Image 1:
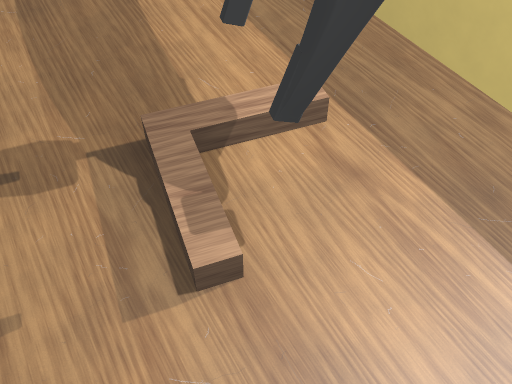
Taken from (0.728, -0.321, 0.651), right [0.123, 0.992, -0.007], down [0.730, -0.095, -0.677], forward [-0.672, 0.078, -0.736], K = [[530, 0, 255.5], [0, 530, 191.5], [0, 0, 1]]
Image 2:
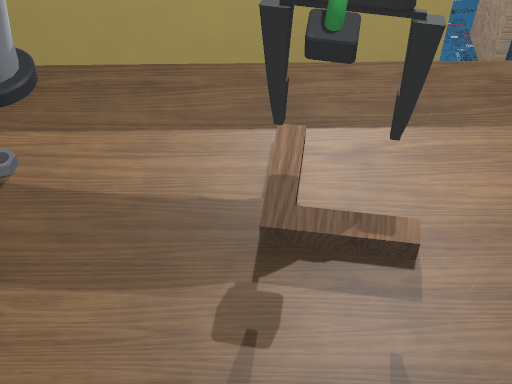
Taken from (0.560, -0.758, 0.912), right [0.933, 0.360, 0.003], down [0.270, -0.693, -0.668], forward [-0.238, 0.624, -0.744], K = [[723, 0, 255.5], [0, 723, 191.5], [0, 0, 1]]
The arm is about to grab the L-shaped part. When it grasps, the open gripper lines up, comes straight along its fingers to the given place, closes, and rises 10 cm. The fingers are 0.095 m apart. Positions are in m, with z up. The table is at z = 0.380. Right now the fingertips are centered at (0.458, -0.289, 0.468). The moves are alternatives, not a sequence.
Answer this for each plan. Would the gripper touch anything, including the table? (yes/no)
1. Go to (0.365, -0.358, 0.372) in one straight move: yes
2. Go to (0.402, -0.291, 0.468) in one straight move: no
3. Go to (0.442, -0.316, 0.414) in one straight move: no
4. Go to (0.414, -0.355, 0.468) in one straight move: no
